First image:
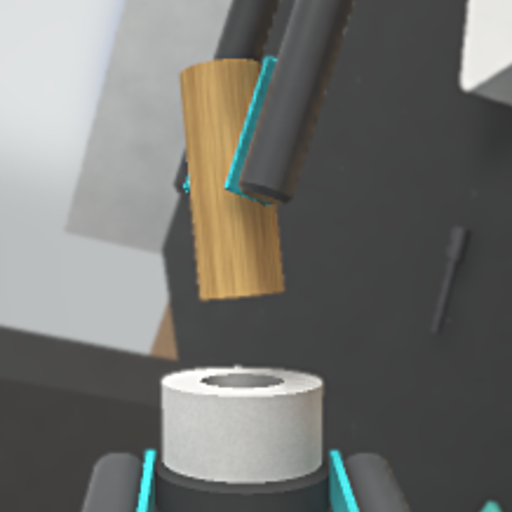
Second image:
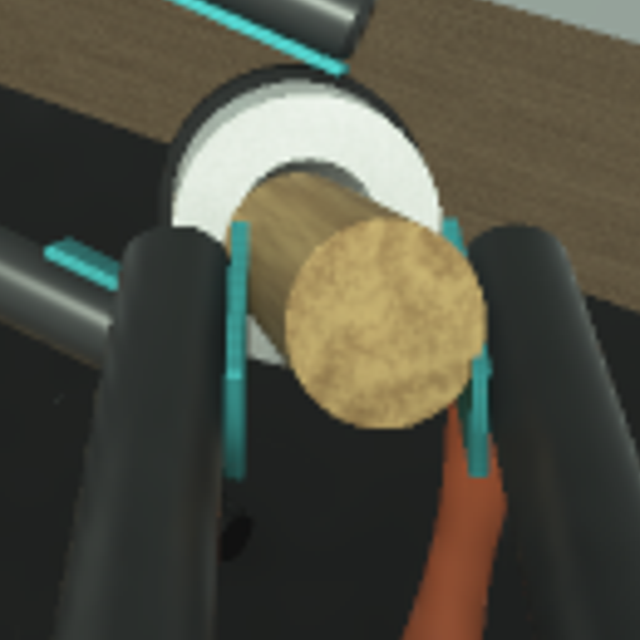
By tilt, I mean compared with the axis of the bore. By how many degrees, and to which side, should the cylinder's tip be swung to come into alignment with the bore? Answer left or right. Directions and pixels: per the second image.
4 degrees, right
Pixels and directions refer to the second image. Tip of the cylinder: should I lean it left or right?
Right.
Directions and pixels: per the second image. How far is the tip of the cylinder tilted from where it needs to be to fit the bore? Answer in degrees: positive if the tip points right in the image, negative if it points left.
-4°
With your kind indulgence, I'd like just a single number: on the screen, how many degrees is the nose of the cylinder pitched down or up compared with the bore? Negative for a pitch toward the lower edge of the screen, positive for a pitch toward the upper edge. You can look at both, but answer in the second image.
-4°
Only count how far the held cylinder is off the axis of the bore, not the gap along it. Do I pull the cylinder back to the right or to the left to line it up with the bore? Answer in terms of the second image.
right
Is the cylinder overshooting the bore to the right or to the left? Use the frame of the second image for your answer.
left
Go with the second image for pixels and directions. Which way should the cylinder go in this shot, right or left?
It should go right.
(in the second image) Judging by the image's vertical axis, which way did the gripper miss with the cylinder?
Up
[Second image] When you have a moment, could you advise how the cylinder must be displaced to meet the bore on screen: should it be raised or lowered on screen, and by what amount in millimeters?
Lowered, 1.1 mm
